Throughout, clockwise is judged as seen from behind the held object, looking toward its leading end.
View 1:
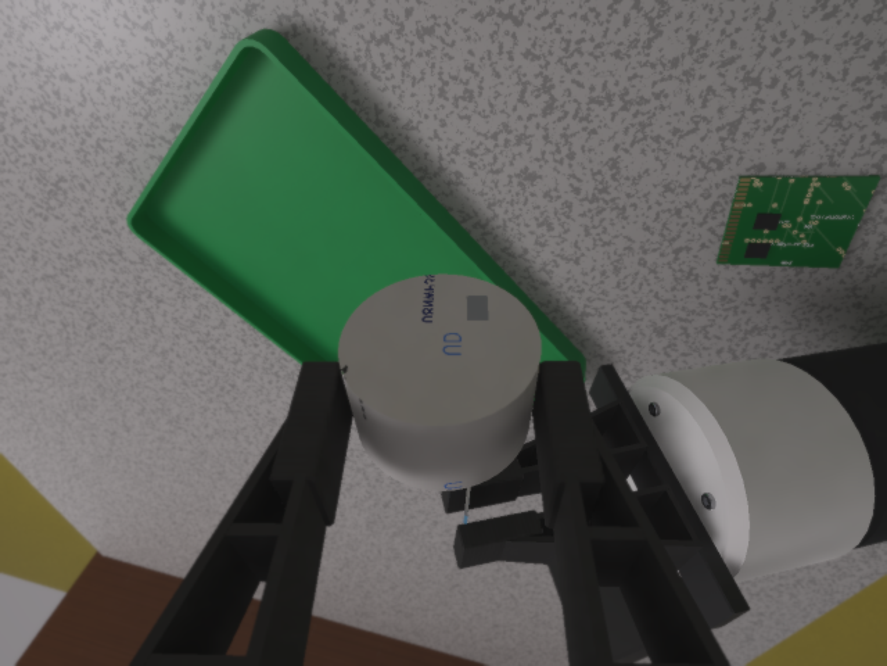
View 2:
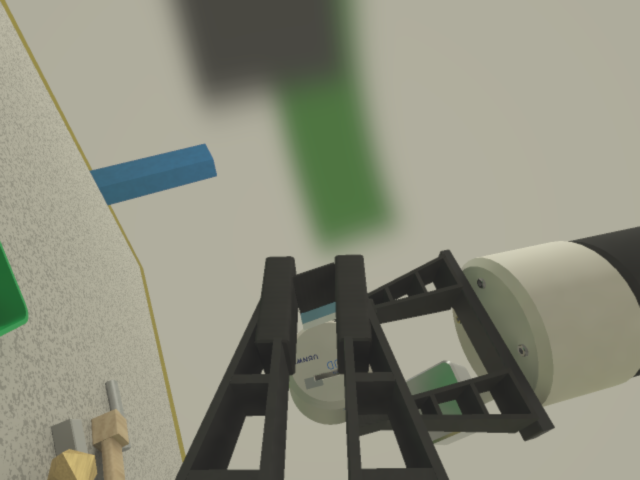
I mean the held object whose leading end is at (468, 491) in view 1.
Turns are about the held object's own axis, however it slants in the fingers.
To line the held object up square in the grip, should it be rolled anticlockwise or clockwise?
clockwise

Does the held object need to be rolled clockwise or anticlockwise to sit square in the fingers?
clockwise

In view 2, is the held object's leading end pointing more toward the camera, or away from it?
away
